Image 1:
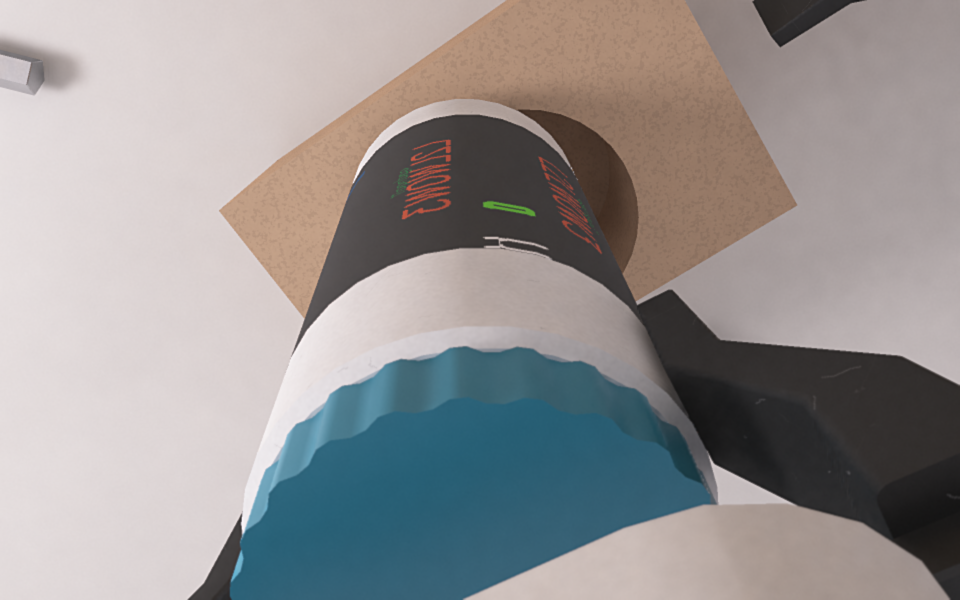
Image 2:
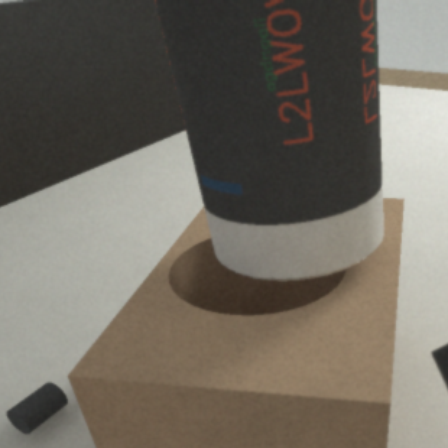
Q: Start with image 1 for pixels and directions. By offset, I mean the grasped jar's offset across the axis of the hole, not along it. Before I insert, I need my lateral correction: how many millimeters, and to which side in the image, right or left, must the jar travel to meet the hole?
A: 17.7 mm, right

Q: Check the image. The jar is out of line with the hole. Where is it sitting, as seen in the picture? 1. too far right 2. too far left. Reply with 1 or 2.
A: 2

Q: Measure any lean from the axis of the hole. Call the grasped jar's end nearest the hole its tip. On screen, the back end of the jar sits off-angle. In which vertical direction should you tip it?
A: Up

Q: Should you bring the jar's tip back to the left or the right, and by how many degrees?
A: The right, 2°

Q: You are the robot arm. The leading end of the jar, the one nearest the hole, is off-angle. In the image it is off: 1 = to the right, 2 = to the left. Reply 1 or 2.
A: 2

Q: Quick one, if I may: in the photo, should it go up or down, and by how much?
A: Down, 5.2 mm

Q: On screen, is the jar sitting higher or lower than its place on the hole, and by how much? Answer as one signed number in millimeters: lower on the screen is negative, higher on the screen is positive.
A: +5.2 mm
